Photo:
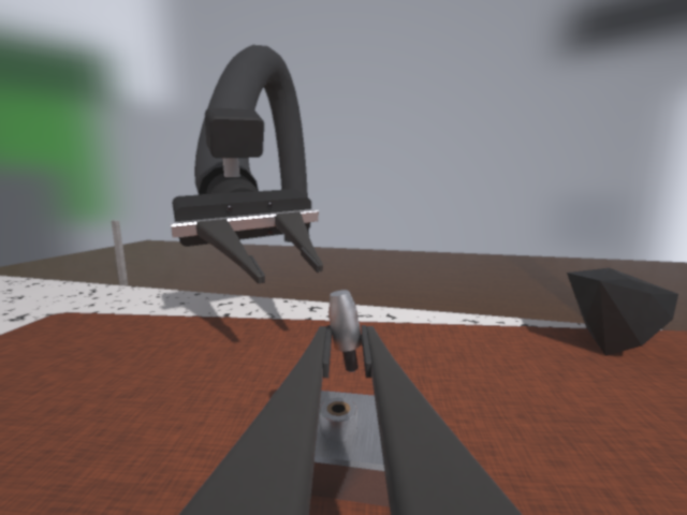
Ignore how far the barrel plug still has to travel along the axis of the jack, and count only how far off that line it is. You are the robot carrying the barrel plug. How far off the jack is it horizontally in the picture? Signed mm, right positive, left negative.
+6 mm
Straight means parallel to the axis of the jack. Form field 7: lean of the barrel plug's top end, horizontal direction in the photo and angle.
Left, 9°
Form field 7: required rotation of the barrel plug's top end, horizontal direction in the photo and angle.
Right, 9°
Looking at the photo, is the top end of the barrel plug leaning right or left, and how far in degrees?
Left, 9°
